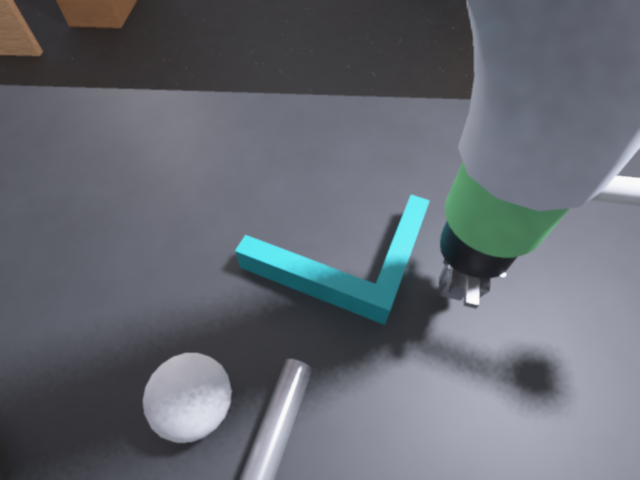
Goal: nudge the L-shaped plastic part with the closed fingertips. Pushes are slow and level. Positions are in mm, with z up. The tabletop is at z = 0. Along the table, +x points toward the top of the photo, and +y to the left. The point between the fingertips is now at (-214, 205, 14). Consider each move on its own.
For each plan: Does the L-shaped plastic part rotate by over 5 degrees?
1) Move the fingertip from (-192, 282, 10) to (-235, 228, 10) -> No.
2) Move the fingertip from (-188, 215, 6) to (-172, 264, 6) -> Yes.
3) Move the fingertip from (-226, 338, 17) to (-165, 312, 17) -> Yes.
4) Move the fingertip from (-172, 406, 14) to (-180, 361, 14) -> No.
